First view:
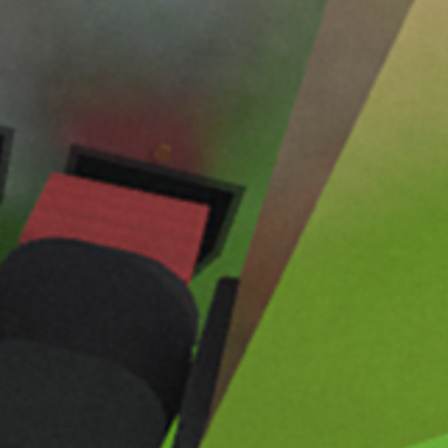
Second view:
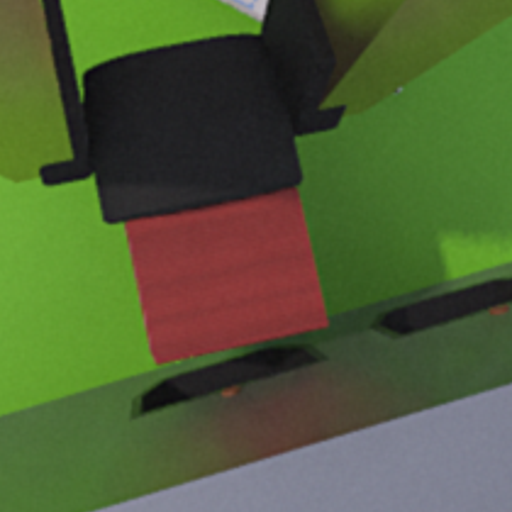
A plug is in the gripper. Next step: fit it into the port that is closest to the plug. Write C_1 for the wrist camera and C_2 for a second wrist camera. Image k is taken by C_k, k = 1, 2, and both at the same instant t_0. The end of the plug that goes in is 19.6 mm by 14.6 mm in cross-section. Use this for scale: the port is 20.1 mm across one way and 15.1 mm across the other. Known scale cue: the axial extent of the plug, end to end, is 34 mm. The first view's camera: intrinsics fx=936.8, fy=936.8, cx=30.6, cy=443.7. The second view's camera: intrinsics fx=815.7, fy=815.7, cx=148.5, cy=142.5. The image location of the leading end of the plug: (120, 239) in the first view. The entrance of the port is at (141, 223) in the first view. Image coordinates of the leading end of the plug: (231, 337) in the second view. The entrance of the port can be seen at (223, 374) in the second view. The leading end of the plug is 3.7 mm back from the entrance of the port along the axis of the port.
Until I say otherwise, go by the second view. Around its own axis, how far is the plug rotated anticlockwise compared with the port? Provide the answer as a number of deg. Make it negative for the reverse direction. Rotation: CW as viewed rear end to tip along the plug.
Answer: 4
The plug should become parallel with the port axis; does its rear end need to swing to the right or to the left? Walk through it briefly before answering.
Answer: Tip at (231, 337)
30 mm back along its center line: (179, 92)
If it were straight, that would be at (159, 97)
The difference has a component of 20.8 px to the right
At about 8.21 px/mm, that's 20.8 / 8.21 = 2.5 mm
Its rear end leans asin(2.5 / 30) = 5° that way, so its tip points to the left
Final answer: Left
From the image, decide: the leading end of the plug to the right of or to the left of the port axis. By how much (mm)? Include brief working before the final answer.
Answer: Tip at (231, 337), port at (223, 374)
Gap along the axis ≈ 3.7 mm
Pushed straight in, it lands at (241, 368)
Its miss has a component of 18.6 px to the right
Scale that way ≈ 8.5 px/mm
Offset = 18.6 / 8.5 = 2.2 mm
Final answer: 2.2 mm right
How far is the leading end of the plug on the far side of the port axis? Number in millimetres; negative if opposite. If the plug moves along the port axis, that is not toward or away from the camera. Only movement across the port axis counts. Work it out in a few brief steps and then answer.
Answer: The second view: tip at (231, 337), port at (223, 374)
The first view: tip at (120, 239), port at (141, 223)
Let g be the gap along the axis, d the offset away from the second view's camera, and s the offset to the right in the second view
s ≈ 2.2 mm
In the second view it looks 3.7 mm out along the axis: 0.98 g + 0.2 d = 3.7
In the first view it looks 2.3 mm out along the axis: 0.53 g + 0.84 d - 0.12 s = 2.3
Solving: g = 3.6 mm, d = 0.8 mm
Final answer: 0.8
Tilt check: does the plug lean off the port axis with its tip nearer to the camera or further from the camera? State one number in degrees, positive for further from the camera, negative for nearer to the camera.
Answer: 0
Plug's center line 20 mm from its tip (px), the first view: (86, 332)
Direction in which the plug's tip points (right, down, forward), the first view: [0.26, -0.68, 0.69]
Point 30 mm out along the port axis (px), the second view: (150, 130)
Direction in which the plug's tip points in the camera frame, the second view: [0.20, 0.98, -0.09]
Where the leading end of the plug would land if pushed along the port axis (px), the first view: (123, 223)
